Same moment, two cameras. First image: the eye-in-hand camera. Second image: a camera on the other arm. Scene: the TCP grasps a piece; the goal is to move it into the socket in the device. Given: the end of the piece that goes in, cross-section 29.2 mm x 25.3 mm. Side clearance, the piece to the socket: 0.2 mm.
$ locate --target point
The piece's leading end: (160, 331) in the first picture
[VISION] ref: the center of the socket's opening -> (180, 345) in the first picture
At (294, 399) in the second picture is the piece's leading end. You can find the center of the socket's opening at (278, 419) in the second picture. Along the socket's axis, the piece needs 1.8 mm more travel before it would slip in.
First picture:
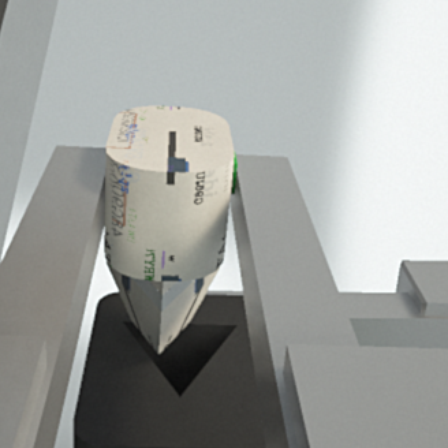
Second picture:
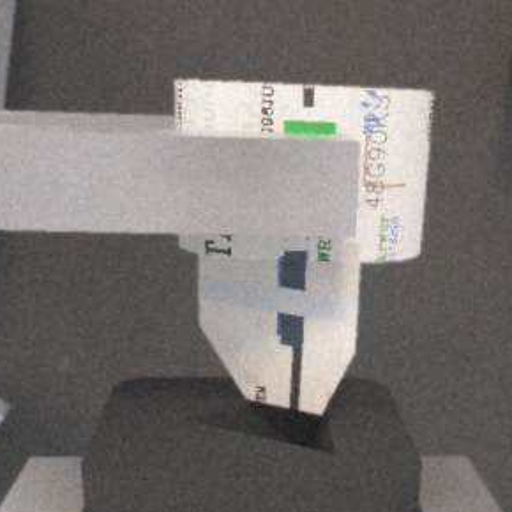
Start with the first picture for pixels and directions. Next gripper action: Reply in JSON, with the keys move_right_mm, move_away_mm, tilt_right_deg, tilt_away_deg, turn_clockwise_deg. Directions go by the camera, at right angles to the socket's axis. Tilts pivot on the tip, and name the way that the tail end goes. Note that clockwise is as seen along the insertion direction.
{"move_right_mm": 5.2, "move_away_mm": -2.8, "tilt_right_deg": 0, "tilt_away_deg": -1, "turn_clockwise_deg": 0}
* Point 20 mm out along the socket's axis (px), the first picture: (184, 276)
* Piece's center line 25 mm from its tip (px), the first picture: (165, 243)
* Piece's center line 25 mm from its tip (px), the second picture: (298, 261)
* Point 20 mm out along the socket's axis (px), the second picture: (280, 307)
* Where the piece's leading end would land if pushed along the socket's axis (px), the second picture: (293, 408)
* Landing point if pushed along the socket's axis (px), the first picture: (159, 337)
